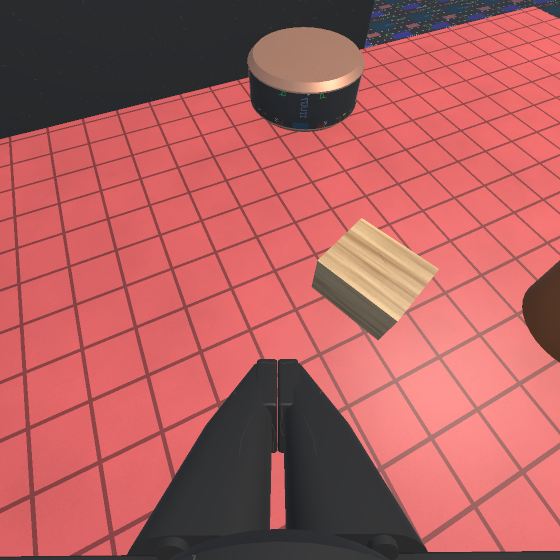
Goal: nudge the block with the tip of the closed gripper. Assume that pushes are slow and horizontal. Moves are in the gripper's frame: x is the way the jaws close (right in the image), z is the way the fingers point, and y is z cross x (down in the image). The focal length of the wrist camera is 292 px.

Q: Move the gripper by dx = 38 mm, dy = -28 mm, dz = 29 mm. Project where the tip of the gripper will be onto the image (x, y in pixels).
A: [357, 289]

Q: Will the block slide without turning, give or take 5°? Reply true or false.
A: true
